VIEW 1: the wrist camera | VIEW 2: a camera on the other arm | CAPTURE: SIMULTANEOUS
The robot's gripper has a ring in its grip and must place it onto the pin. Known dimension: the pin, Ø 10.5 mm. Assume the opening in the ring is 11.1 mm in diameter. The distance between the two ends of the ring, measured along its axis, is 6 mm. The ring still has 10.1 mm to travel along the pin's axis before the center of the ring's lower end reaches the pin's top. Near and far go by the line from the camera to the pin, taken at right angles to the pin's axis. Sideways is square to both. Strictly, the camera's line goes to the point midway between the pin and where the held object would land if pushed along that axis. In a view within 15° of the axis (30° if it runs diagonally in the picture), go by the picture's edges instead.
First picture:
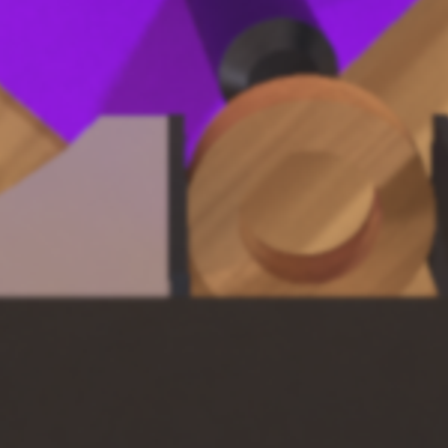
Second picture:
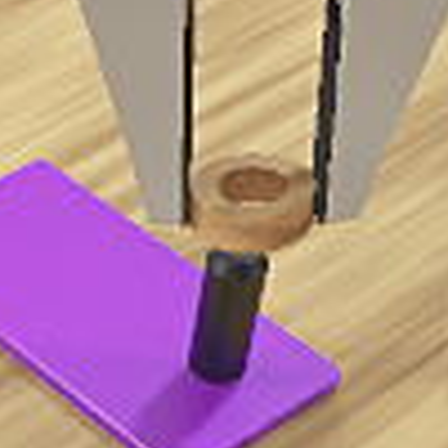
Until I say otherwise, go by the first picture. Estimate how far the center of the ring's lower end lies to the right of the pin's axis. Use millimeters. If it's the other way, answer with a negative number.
-2.1
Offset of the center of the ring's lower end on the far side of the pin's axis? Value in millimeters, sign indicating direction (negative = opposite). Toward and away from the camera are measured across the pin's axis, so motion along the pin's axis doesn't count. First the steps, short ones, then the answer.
The first picture: leading end at (304, 189), pin at (283, 84)
The second picture: leading end at (250, 220), pin at (239, 251)
Let g be the gap along the axis, d the offset away from the first picture's camera, and s the offset to the right in the first picture
s ≈ -2.1 mm
In the first picture it looks 8.3 mm out along the axis: 0.41 g + 0.91 d + 0.01 s = 8.3
In the second picture it looks 4.9 mm out along the axis: 0.79 g - 0.51 d + 0.32 s = 4.9
Solving: g = 10.0 mm, d = 4.6 mm
=> 4.6
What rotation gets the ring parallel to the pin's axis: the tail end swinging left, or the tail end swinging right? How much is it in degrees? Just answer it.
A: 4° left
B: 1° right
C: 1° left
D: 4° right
D
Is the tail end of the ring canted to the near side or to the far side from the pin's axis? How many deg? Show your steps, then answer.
Leading end at (304, 189)
10 mm back along its center line: (313, 236)
If it were straight, that would be at (329, 246)
The difference has a component of 14.4 px to the near side
At about 11.77 px/mm, that's 14.4 / 11.77 = 1.2 mm
Its tail end leans asin(1.2 / 10) = 7° that way, so its leading end points to the far side
=> near side, 7°
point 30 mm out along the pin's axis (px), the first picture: (360, 245)
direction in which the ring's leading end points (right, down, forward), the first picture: [0.00, -0.28, 0.96]
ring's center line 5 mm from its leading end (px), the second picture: (252, 192)
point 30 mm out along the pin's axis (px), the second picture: (272, 91)
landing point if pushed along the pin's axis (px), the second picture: (240, 271)
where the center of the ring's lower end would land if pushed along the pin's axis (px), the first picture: (282, 139)
